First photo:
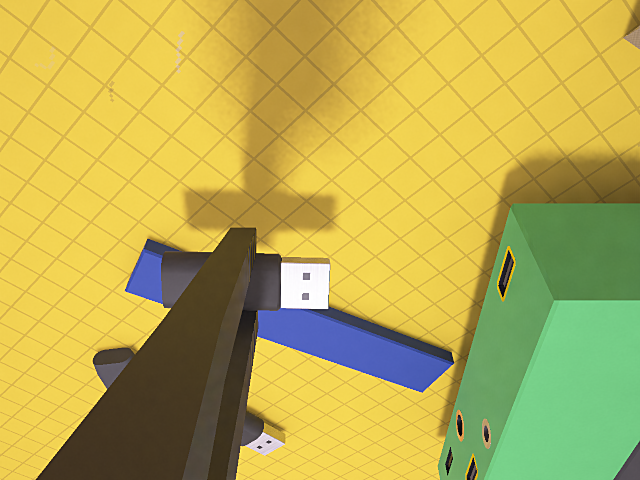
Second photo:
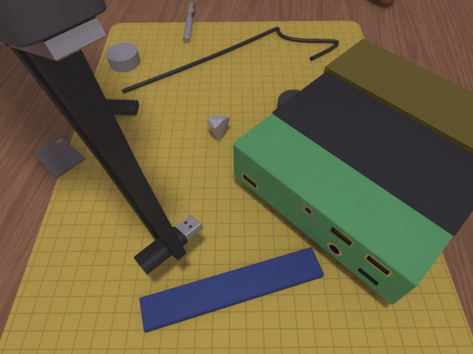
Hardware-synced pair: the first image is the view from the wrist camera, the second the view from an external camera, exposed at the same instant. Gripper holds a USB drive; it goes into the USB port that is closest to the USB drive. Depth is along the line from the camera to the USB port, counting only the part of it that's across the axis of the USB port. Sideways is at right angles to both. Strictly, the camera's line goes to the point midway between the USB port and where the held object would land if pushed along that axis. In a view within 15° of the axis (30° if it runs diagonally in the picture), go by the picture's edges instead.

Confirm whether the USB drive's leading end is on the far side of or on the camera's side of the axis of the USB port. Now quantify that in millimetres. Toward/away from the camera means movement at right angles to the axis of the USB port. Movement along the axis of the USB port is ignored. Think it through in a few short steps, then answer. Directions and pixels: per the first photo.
The first photo: leading end at [329, 283], USB port at [505, 274]
The second photo: leading end at [196, 221], USB port at [249, 180]
Let g be the gap along the axis, d the offset away from the first photo's camera, and s the offset downward in the first photo
s ≈ 2.3 mm
In the first photo it looks 41.4 mm out along the axis: 0.94 g + 0.33 d = 41.4
In the second photo it looks -1.7 mm across the axis (down is positive): 0.93 d + 0.37 s = -1.7
Solving: g = 45.0 mm, d = -2.7 mm
So: Camera's side, 2.7 mm

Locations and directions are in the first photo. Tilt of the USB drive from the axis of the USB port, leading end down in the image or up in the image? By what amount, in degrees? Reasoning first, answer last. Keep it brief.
Leading end at [329, 283]
30 mm back along its center line: [207, 280]
If it were straight, that would be at [207, 283]
The difference has a component of 2.6 px up in the image
At about 4.08 px/mm, that's 2.6 / 4.08 = 0.6 mm
Its rear end leans asin(0.6 / 30) = 1° that way, so its leading end points down in the image
So: Down, 1 deg

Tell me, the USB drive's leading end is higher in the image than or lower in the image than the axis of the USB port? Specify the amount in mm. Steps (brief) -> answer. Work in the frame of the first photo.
Leading end at [329, 283], USB port at [505, 274]
Gap along the axis ≈ 44.9 mm
Pushed straight in, it lands at [510, 283]
Its miss has a component of 9.2 px down in the image
Scale that way ≈ 4.0 px/mm
Offset = 9.2 / 4.0 = 2.3 mm
So: Lower, 2.3 mm

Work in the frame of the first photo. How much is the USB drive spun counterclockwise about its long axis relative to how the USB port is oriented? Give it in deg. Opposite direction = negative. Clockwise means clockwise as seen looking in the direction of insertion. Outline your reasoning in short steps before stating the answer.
Across its leading end, its midline runs from [328, 305] to [330, 260]
Matched to the USB port, that would run from [327, 300] to [330, 265]
So it's rolled about 22° counterclockwise
So: 22

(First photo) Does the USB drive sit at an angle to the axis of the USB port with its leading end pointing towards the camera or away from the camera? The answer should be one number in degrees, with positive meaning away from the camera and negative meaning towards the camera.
1
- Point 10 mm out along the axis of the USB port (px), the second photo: [238, 190]
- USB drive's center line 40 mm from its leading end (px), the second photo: [140, 265]
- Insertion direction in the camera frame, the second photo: [0.71, -0.58, 0.40]
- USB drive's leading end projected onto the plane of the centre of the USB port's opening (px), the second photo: [249, 177]
